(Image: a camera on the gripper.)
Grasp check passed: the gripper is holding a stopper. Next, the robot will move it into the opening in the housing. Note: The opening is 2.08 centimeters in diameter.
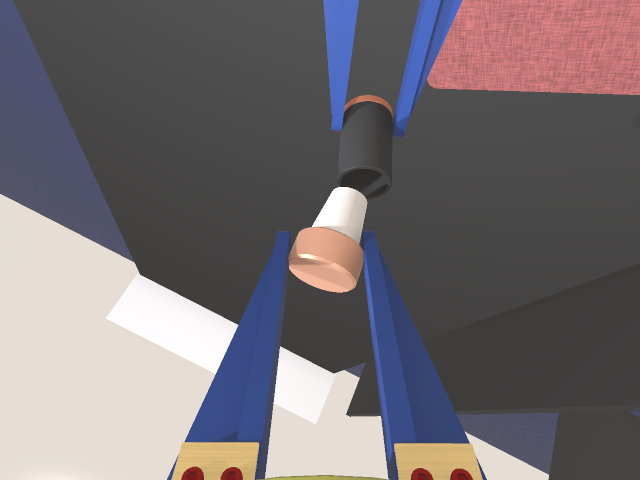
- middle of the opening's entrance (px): [364, 184]
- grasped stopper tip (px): [349, 198]
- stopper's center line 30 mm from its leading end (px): [326, 258]
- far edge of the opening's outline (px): [362, 197]
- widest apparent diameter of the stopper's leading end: 37 px
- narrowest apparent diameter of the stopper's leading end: 21 px
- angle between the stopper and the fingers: 32°
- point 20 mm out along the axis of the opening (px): [362, 223]
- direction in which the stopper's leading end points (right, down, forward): [0.33, -0.83, 0.45]
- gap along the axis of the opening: 8.7 mm
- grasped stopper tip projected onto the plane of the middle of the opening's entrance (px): [350, 182]
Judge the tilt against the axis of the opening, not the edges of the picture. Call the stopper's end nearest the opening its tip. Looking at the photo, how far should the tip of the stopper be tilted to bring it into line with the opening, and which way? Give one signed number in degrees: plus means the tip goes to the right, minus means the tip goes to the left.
-14°
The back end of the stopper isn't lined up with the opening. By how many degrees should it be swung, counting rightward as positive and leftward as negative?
+14°
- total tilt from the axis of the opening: 14°
